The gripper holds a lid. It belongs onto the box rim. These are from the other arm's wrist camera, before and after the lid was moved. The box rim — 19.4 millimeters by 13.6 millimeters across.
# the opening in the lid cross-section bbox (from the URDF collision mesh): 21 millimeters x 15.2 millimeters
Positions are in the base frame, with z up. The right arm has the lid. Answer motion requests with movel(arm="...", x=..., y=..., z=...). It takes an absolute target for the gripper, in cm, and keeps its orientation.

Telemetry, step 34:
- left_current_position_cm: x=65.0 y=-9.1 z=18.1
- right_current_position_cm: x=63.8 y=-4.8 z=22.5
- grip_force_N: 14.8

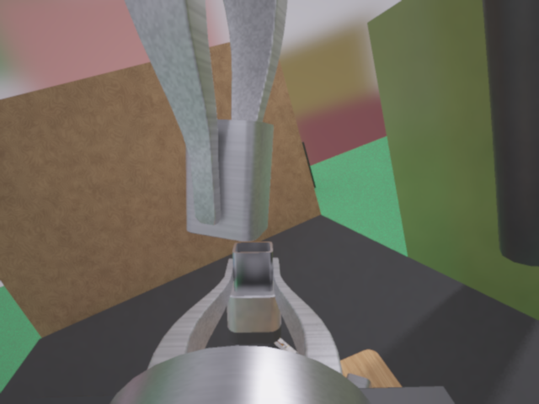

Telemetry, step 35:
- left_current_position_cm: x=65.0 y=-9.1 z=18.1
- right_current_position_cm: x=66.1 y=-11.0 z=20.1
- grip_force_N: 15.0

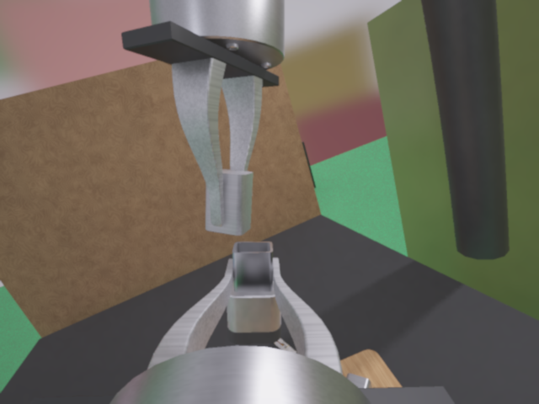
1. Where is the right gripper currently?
x=66.1 y=-11.0 z=20.1
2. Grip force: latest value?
15.0 N
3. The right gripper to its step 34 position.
movel(arm="right", x=63.8, y=-4.8, z=22.5)
